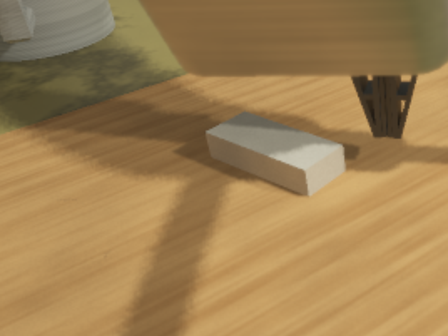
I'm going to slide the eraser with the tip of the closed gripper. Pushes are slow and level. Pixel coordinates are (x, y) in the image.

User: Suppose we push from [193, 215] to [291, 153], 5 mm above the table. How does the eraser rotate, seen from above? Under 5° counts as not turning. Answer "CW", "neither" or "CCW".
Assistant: CCW
